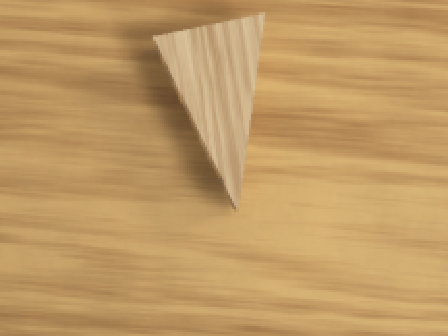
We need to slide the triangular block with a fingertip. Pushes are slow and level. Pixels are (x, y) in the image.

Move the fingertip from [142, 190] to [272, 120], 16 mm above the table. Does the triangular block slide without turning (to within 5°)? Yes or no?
No

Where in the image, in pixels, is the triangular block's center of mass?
[217, 93]

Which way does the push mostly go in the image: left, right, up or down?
right
